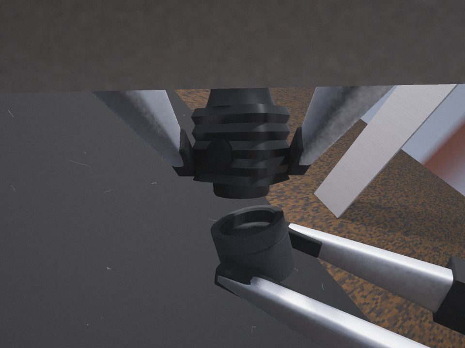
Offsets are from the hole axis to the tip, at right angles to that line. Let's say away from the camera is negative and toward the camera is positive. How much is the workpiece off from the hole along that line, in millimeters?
+1.9 mm
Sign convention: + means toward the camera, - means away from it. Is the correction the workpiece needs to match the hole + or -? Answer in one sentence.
The correction is -.
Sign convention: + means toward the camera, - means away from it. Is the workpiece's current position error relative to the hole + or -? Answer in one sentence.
The error is +.
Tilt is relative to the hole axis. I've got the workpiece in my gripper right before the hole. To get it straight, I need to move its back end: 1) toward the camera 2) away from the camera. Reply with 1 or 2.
1
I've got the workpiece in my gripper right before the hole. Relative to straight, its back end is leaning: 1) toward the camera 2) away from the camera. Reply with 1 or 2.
2
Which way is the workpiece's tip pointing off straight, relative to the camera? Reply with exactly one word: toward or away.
toward
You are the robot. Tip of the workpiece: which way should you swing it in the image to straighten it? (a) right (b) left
a
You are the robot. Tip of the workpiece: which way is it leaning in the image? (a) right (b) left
b
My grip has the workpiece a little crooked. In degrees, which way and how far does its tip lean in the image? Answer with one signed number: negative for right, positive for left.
14.9°
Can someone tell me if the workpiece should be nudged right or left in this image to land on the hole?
It should be nudged left.
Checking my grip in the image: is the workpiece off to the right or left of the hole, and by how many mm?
Right, 1.0 mm
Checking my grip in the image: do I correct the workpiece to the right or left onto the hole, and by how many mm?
Left, 1.0 mm
